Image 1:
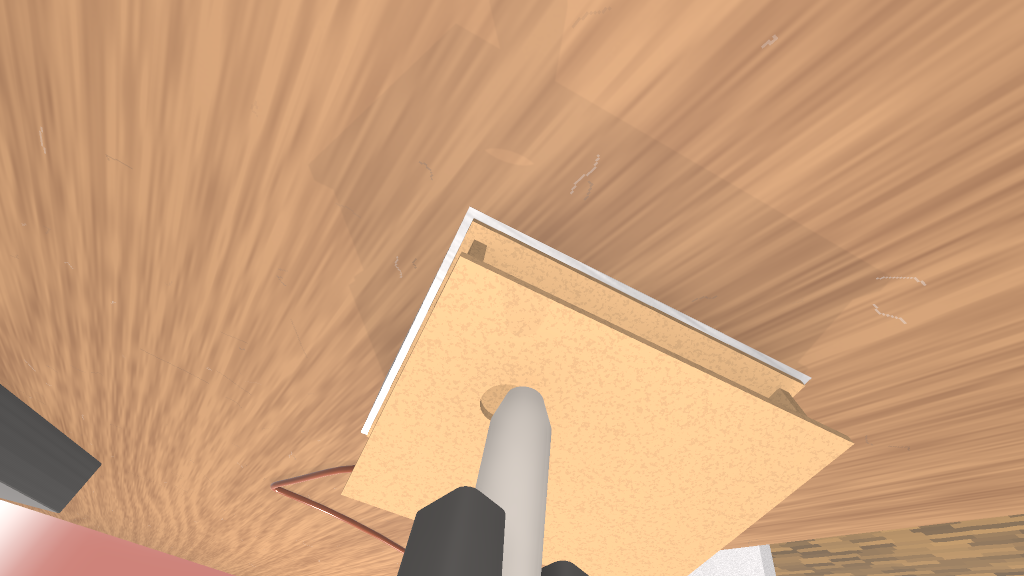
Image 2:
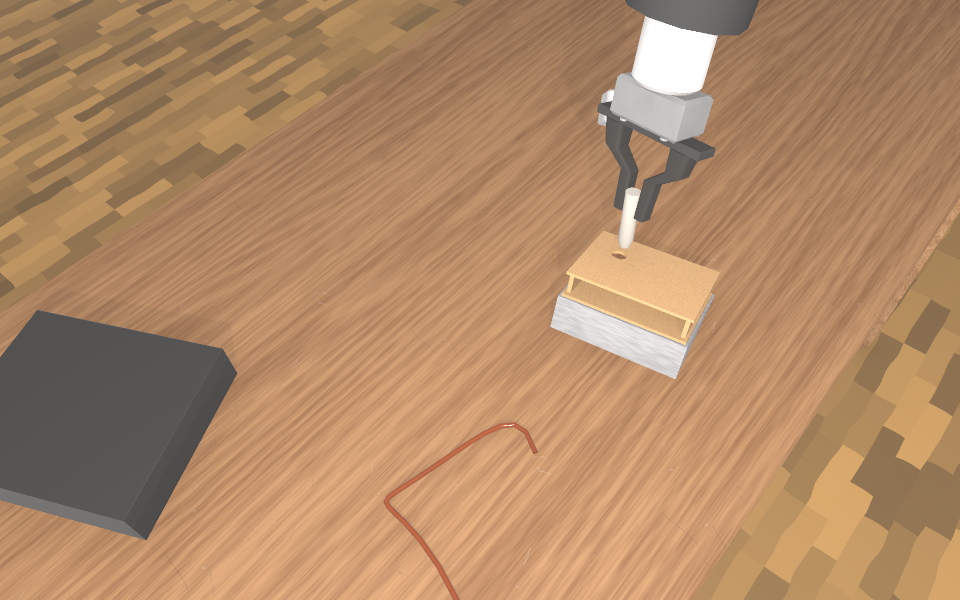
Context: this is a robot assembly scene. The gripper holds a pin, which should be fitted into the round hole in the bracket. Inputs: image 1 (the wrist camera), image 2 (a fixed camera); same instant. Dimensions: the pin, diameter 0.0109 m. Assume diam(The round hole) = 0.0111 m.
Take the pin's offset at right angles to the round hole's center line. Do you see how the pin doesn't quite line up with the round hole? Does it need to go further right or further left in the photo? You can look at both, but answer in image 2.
It needs to go further left.
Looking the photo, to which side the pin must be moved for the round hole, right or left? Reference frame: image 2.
Left
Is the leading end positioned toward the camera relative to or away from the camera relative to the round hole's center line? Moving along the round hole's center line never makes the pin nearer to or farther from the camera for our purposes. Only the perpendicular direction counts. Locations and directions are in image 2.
away
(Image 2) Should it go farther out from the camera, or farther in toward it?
Farther in toward the camera, 6.6 mm.
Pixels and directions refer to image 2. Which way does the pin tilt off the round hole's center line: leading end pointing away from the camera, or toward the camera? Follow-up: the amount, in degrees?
away, 5.9°
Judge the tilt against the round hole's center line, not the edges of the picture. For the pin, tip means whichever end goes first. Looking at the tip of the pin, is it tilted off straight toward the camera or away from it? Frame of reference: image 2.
Away
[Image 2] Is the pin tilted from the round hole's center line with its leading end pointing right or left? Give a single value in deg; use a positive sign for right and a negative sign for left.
4.3
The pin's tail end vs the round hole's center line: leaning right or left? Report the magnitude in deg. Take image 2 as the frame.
left, 4.3°
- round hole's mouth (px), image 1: (506, 405)
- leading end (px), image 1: (524, 400)
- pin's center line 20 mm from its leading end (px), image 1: (509, 499)
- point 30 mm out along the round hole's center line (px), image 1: (497, 552)
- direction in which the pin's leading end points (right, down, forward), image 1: [0.14, -0.53, 0.84]
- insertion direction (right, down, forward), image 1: [0.04, -0.46, 0.89]
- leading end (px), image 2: (624, 245)
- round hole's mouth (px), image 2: (619, 255)
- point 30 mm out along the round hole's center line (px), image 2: (628, 218)
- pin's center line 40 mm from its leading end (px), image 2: (632, 198)
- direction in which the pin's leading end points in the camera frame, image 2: [-0.01, 0.76, 0.65]
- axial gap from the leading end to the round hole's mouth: 4.9 mm
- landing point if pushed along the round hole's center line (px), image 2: (622, 251)
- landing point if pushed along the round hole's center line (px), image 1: (524, 383)
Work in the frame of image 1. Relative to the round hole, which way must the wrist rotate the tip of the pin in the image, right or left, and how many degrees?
Left, 5.5 degrees
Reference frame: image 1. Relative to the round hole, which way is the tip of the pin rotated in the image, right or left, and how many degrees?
Right, 5.5 degrees
